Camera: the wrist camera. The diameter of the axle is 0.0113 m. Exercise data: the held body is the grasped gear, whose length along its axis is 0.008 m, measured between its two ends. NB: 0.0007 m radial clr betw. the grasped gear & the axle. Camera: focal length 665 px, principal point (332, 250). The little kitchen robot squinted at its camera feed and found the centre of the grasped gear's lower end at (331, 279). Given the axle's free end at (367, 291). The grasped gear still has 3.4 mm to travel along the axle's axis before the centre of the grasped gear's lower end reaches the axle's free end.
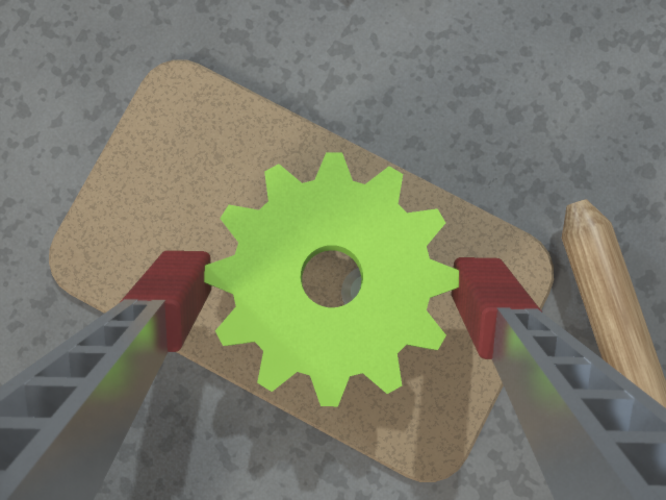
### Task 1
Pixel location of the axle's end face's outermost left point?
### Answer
(350, 291)

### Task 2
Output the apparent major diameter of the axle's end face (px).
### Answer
34

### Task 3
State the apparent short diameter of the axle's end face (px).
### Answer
33

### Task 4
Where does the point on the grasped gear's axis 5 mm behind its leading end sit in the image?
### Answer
(331, 277)

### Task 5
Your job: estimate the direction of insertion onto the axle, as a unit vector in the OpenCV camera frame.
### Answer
[0.02, 0.09, 1.00]

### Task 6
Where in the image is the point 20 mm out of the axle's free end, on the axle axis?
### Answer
(371, 288)

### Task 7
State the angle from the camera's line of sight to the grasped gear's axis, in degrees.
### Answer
5

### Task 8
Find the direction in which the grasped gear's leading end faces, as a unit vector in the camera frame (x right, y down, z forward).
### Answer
[0.00, 0.14, 0.99]

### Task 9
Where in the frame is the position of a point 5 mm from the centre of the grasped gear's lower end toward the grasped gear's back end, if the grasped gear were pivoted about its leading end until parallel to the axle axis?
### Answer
(331, 278)

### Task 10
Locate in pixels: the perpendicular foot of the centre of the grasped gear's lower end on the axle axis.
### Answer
(367, 291)

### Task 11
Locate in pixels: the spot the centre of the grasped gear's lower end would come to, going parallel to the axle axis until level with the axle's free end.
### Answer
(332, 280)

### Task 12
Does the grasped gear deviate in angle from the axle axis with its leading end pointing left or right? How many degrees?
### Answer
1° left

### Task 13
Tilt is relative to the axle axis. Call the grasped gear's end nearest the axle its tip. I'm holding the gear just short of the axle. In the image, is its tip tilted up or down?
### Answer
Down

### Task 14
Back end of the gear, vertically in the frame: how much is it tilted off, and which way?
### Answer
3°, up

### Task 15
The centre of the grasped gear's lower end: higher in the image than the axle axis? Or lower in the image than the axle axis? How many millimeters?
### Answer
2 mm higher

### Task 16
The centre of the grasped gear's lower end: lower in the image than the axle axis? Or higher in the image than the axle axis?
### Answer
higher

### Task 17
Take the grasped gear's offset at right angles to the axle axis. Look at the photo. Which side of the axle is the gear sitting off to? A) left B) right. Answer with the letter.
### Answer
A

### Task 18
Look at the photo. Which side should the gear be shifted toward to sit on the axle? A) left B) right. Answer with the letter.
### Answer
B
